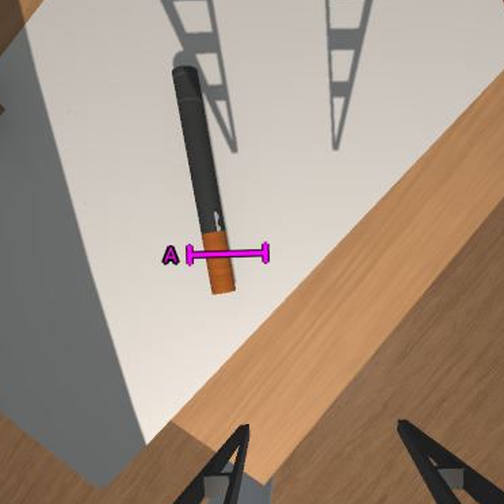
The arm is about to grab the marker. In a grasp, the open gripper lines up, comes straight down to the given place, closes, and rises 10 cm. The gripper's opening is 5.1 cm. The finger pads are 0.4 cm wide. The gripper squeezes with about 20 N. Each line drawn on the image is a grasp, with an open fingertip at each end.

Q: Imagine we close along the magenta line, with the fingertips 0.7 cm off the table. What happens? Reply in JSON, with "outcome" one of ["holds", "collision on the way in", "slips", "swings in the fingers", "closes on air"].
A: {"outcome": "holds"}
